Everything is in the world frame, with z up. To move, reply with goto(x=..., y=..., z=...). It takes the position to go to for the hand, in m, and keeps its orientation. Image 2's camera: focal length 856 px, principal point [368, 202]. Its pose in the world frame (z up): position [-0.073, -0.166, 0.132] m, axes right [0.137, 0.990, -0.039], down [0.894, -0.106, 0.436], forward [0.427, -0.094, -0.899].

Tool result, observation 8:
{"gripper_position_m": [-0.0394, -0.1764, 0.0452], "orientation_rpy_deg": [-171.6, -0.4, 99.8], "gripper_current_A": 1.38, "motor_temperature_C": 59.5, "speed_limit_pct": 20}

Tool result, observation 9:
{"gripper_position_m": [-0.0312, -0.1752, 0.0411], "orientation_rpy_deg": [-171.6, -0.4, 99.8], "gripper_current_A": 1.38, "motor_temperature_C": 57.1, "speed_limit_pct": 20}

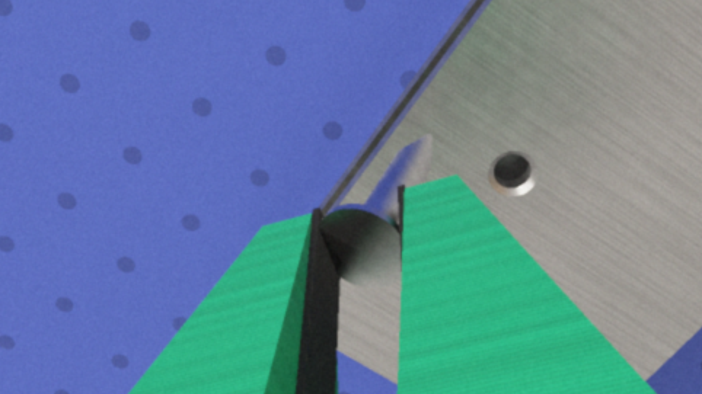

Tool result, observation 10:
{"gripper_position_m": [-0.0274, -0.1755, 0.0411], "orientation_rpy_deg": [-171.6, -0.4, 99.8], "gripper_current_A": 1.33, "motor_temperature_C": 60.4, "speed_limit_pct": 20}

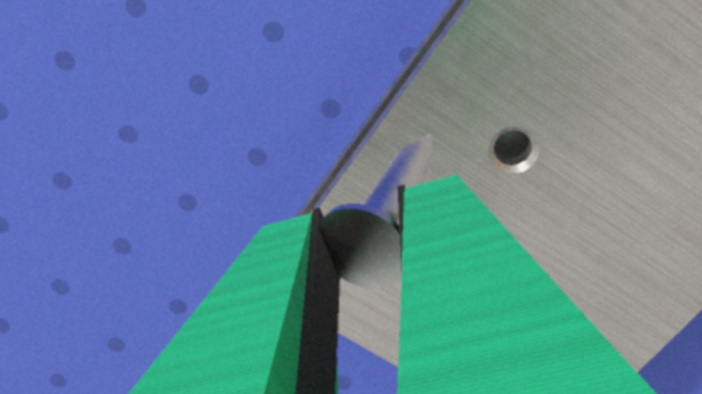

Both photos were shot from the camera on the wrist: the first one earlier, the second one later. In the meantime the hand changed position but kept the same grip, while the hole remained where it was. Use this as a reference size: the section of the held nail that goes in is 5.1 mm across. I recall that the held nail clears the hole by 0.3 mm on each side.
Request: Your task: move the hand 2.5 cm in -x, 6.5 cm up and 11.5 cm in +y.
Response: goto(x=-0.0524, y=-0.0605, z=0.1061)

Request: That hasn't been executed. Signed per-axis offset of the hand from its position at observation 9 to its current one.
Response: [0.0038, -0.0003, 0.0000]

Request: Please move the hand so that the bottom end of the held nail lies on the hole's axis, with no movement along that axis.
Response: goto(x=-0.0202, y=-0.1635, z=0.0411)
